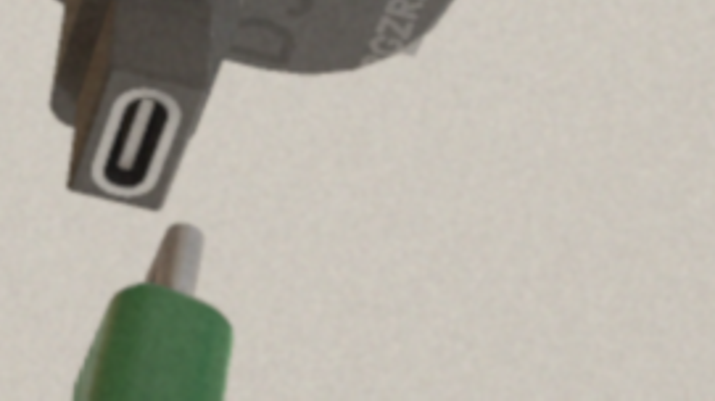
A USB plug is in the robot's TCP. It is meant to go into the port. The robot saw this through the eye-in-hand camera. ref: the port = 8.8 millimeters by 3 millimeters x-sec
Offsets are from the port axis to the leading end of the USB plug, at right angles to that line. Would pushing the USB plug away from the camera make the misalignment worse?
Yes
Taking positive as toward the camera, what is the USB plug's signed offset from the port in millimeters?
-2 mm
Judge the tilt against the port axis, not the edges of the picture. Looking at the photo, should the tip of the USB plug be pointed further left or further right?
It should be pointed further left.
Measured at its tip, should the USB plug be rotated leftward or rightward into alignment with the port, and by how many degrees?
Leftward, 6°
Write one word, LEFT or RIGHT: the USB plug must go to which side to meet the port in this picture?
LEFT
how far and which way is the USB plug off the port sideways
3 mm right
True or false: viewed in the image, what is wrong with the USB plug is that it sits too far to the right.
True
